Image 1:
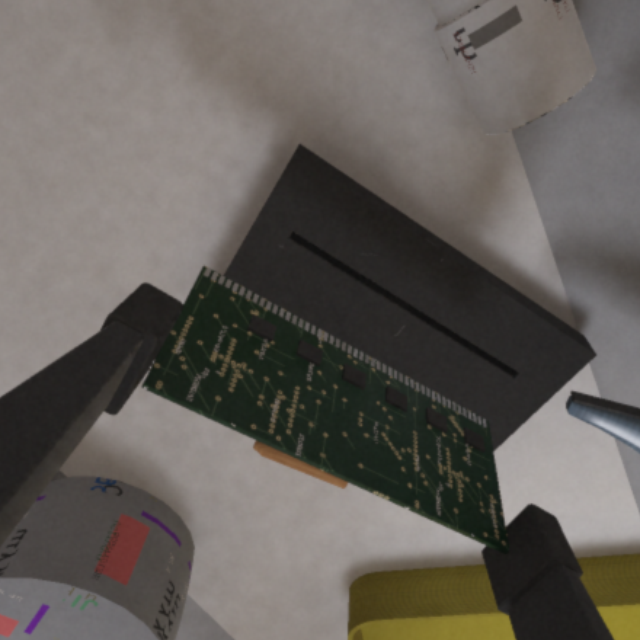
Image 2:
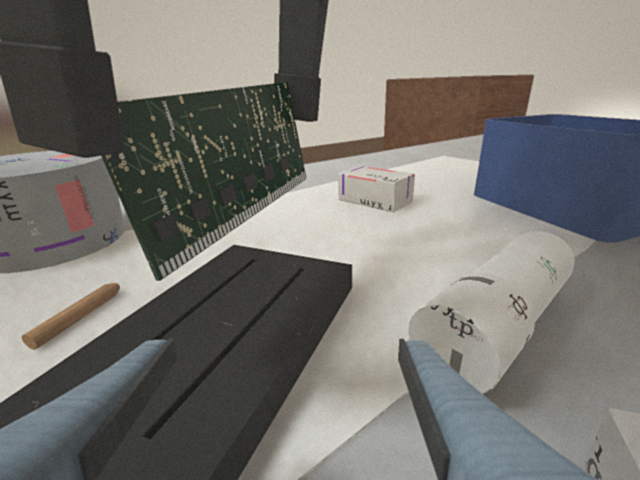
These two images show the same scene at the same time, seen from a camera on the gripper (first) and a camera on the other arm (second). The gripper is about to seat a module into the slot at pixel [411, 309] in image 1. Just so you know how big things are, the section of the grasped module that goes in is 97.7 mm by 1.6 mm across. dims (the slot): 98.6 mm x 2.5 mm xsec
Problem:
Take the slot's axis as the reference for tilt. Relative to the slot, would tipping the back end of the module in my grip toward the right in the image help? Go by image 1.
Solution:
Yes
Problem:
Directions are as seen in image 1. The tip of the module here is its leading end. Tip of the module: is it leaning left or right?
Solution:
Right.
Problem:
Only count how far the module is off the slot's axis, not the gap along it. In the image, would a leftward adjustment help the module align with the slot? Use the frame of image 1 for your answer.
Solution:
No
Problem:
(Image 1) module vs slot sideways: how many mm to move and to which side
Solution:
17.6 mm, right
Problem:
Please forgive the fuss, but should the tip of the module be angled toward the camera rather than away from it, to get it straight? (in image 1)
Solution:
No
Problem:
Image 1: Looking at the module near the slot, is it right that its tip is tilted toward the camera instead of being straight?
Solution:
Yes
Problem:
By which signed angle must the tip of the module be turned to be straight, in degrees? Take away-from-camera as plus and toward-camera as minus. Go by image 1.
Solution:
+8°
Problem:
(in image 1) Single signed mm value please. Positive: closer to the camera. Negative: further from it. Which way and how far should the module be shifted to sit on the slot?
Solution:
-7.9
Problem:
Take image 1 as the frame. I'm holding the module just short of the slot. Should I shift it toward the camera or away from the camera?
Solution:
I should shift it away from the camera.
